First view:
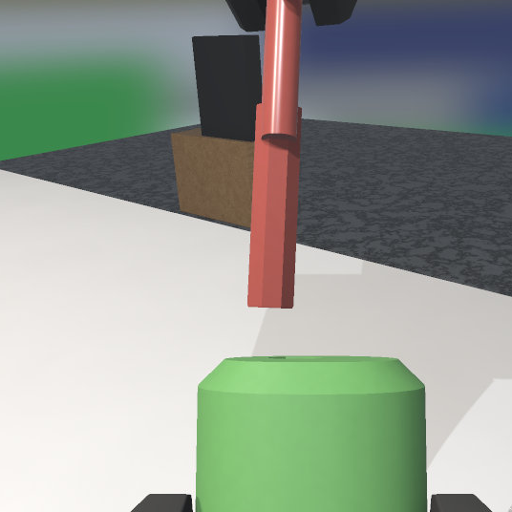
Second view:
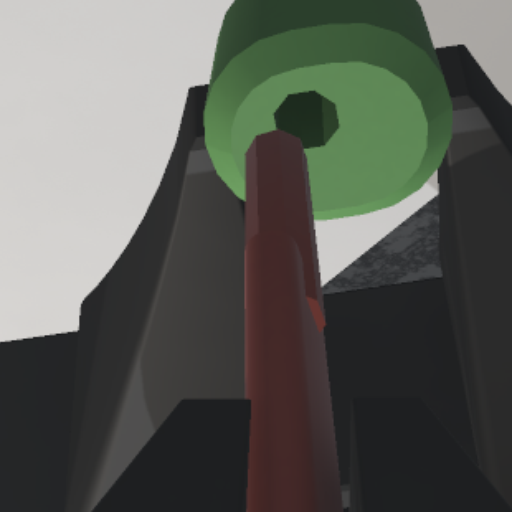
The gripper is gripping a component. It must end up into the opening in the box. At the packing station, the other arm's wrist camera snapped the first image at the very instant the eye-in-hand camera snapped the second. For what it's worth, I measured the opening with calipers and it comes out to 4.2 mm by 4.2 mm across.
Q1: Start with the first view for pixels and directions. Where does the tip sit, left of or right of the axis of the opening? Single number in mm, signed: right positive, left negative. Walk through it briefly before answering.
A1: Tip at [270, 307], opening at [295, 357]
Gap along the axis ≈ 4.0 mm
Pushed straight in, it lands at [269, 357]
Its miss has a component of 25.6 px left
Scale that way ≈ 12.45 px/mm
Offset = 25.6 / 12.45 = 2.1 mm
So: -2.1
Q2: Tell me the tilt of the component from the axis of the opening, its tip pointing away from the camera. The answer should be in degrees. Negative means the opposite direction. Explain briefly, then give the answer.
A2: Tip at [270, 307]
20 mm back along its center line: [280, 65]
If it were straight, that would be at [271, 69]
The difference has a component of 4.9 px towards the camera
At about 5.26 px/mm, that's 4.9 / 5.26 = 0.9 mm
Its back end leans asin(0.9 / 20) = 3° that way, so its tip points away from the camera
So: 3
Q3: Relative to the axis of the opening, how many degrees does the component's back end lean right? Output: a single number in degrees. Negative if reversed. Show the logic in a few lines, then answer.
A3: Tip at [270, 307]
20 mm back along its center line: [280, 65]
If it were straight, that would be at [271, 69]
The difference has a component of 9.4 px right
At about 12.01 px/mm, that's 9.4 / 12.01 = 0.8 mm
Its back end leans asin(0.8 / 20) = 2° that way, so its tip points left
So: 2
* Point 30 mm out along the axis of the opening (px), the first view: [296, 2]
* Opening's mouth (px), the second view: [306, 120]
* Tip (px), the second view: [275, 154]
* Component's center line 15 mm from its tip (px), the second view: [285, 305]
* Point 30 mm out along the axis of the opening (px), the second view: [314, 450]
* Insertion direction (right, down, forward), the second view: [-0.02, -0.37, 0.93]
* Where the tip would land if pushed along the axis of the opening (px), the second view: [276, 126]
